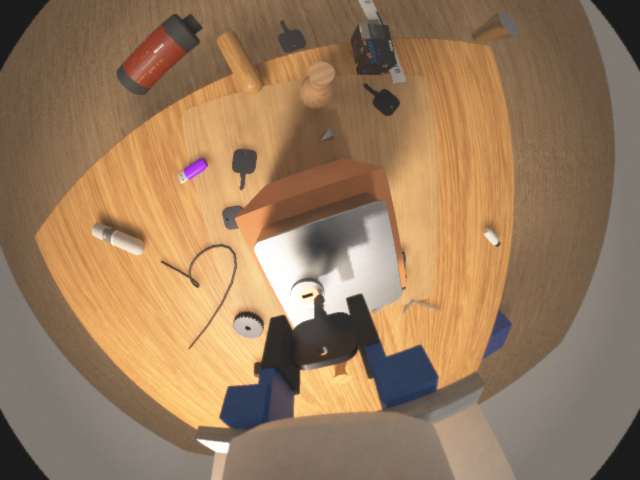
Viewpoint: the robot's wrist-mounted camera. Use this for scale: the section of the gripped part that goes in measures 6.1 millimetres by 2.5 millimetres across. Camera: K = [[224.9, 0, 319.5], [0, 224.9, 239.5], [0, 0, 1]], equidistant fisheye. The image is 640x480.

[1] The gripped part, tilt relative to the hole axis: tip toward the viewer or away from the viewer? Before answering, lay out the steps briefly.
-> If it were straight, the gripped part would be seen about 37° from end-on
It's seen about 34° from end-on
Its back end leans 37 - 34 = 3° toward the viewer, so its tip points away from the viewer
Answer: away
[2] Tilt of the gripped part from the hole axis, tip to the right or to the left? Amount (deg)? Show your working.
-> Tip at (319, 296)
30 mm back along its center line: (322, 334)
If it were straight, that would be at (325, 336)
The difference has a component of 2.3 px to the left
At about 2.32 px/mm, that's 2.3 / 2.32 = 1.0 mm
Its back end leans asin(1.0 / 30) = 2° that way, so its tip points to the right
Answer: 2 deg right
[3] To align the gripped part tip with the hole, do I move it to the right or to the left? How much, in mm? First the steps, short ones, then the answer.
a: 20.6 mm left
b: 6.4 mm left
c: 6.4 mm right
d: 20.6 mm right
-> Tip at (319, 296), hole at (307, 295)
Gap along the axis ≈ 1.2 mm
Pushed straight in, it lands at (319, 294)
Its miss has a component of 11.8 px to the right
Scale that way ≈ 1.84 px/mm
Offset = 11.8 / 1.84 = 6.4 mm
Answer: b
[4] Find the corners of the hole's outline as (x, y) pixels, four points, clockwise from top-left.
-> (301, 295), (312, 292), (313, 295), (302, 299)
